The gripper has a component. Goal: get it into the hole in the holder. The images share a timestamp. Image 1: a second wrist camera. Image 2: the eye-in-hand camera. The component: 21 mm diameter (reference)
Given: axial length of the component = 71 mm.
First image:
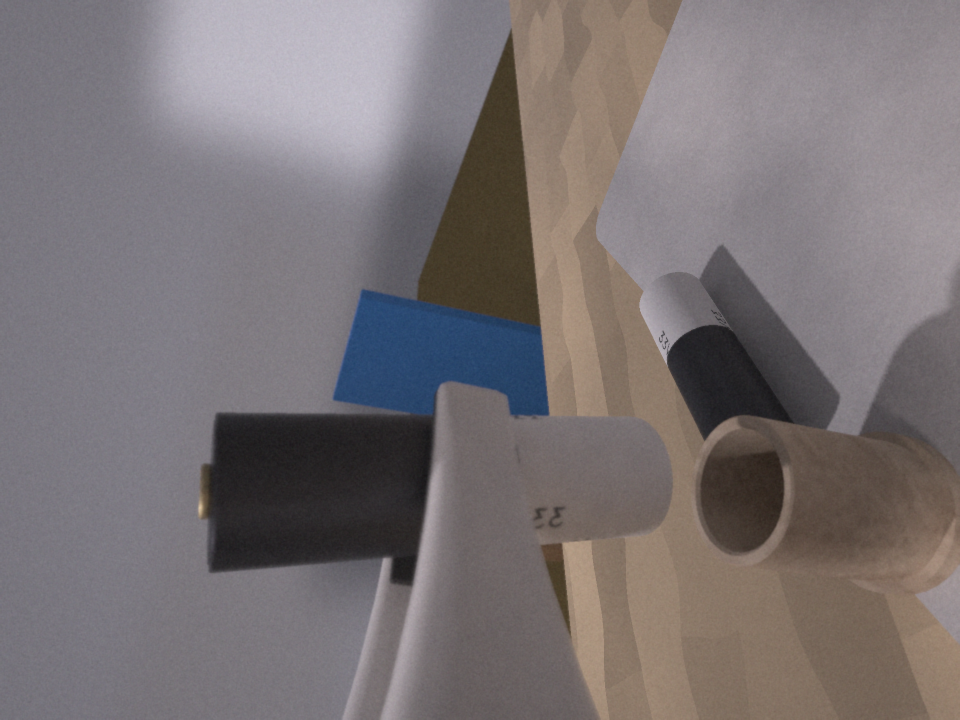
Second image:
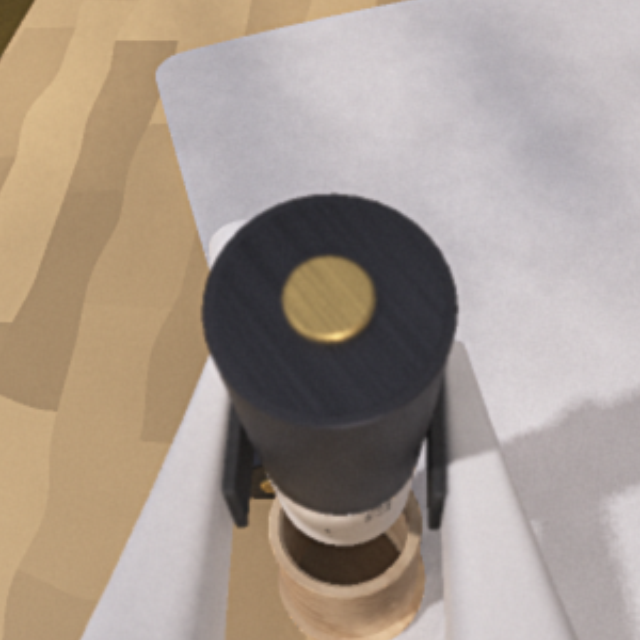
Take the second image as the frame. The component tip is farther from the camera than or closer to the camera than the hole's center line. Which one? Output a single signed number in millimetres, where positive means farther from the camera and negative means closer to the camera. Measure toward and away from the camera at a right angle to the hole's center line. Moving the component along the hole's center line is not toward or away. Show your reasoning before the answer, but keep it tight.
The second image: tip at [343, 480], hole at [345, 524]
The first image: tip at [634, 475], hole at [735, 488]
Let g be the gap along the axis, d the offset away from the second image's camera, and s the offset to the right in the second image
s ≈ 0.6 mm
In the second image it looks 6.9 mm out along the axis: 0.35 g + 0.94 d - 0.01 s = 6.9
In the first image it looks 16.9 mm out along the axis: 0.78 g + 0.41 d - 0.48 s = 16.9
Solving: g = 22.6 mm, d = -1.1 mm
So: -1.1

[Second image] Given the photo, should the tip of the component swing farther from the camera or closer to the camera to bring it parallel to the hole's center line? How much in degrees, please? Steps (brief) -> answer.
If it were straight, the component would be seen about 23° from end-on
It's seen about 12° from end-on
Its back end leans 23 - 12 = 11° closer to the camera, so its tip points farther from the camera
So: closer, 11 degrees
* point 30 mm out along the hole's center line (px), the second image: [336, 456]
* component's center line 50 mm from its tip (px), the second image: [335, 381]
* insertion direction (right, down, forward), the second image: [0.00, 0.62, 0.78]
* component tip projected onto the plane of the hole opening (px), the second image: [348, 528]
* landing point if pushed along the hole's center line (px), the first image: [739, 491]

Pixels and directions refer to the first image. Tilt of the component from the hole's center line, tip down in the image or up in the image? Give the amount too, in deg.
up, 9 degrees

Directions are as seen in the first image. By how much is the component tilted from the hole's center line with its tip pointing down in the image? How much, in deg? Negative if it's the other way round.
-9

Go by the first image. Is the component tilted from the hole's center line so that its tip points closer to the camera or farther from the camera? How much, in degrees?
farther, 8 degrees

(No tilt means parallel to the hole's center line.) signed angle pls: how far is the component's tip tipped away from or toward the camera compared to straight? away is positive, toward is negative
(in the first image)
+8°

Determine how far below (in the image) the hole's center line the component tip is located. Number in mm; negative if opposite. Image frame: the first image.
0.4
